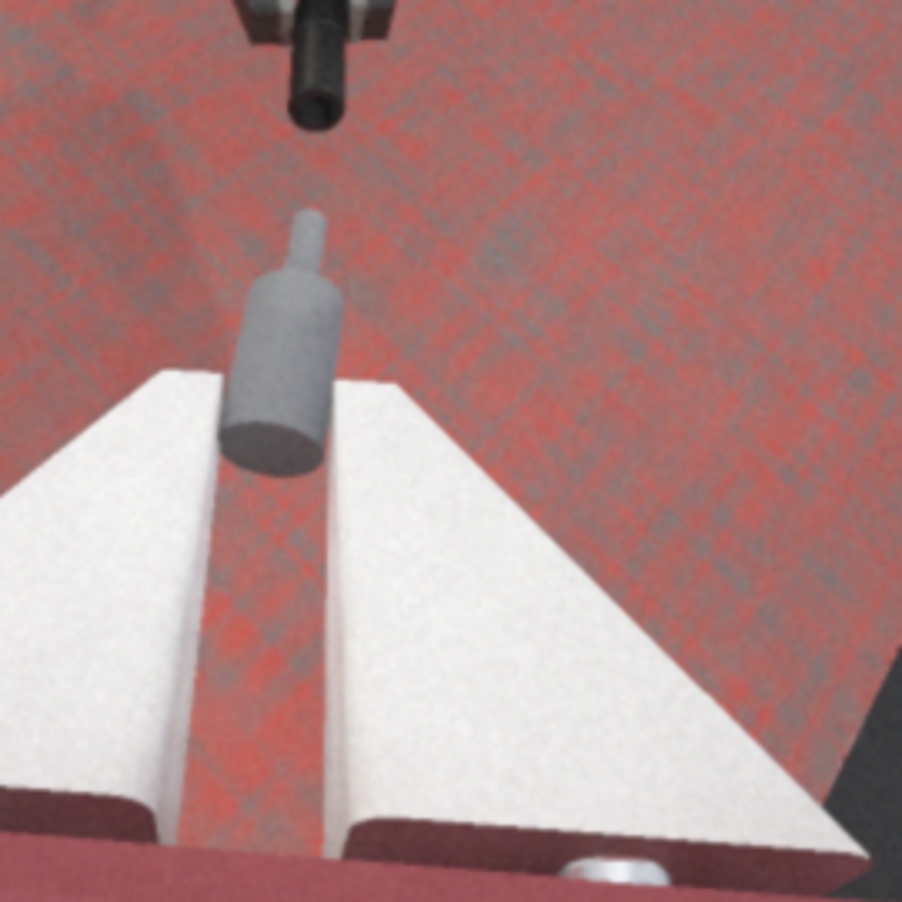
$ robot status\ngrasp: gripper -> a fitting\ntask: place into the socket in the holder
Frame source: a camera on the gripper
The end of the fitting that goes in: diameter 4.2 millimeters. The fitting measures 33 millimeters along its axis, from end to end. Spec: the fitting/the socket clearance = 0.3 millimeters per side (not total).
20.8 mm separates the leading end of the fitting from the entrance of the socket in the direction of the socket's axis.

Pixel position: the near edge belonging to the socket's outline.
(316,96)
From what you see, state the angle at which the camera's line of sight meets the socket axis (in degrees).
38°
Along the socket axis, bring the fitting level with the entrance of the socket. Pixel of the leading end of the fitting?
(315,111)
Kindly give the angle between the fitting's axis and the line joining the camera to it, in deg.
45°
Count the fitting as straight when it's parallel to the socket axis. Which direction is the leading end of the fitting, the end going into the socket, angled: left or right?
right
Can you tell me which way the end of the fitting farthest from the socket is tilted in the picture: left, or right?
Left
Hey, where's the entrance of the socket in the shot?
(316,111)
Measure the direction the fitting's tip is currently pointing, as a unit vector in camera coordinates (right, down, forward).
[0.17, -0.84, 0.52]
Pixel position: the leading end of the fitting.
(310,221)
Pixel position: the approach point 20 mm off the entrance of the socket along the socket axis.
(312,216)
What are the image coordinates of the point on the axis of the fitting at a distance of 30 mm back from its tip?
(274,423)
